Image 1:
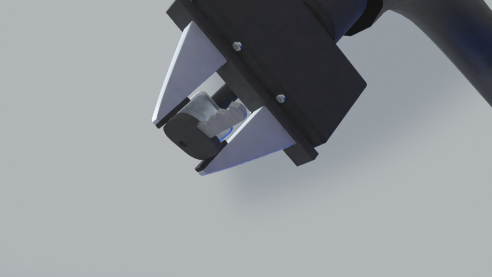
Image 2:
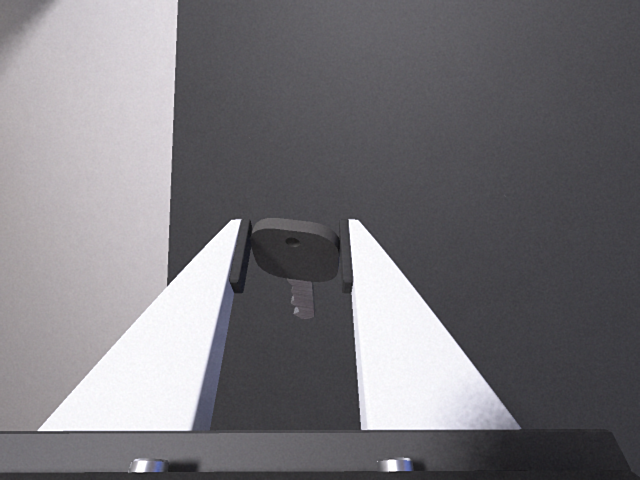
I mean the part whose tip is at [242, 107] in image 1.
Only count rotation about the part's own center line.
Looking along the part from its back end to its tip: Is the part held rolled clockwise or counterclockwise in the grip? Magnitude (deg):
9° clockwise
